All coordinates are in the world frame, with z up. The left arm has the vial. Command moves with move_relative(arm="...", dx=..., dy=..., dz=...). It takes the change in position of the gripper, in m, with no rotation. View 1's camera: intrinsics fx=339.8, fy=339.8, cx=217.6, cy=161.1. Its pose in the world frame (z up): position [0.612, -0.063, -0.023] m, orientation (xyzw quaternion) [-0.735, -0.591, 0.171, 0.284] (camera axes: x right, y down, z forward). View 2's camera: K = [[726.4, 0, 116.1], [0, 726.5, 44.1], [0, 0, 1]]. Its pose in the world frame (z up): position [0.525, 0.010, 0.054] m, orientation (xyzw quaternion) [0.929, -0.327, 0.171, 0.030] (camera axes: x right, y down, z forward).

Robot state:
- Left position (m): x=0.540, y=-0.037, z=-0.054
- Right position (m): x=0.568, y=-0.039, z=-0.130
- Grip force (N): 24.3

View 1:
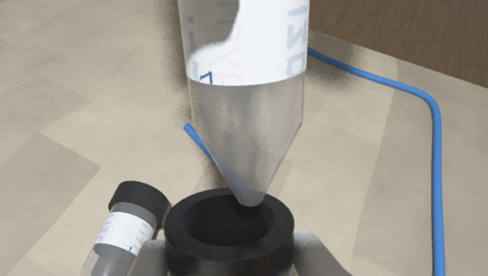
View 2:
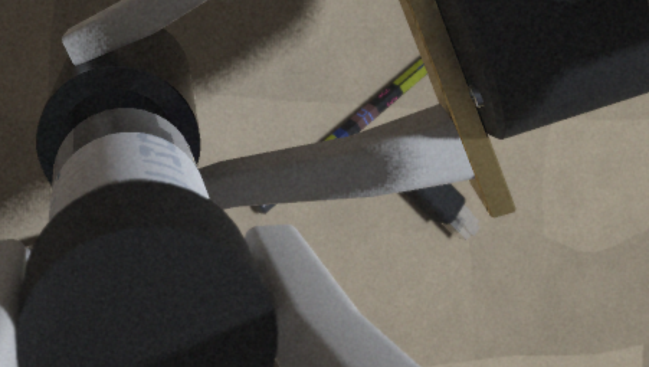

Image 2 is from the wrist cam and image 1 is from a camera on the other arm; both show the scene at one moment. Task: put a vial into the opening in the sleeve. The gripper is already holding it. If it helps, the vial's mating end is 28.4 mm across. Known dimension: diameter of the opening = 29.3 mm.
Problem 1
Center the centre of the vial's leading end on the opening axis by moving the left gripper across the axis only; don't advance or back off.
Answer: move_relative(arm="left", dx=-0.004, dy=-0.006, dz=-0.002)
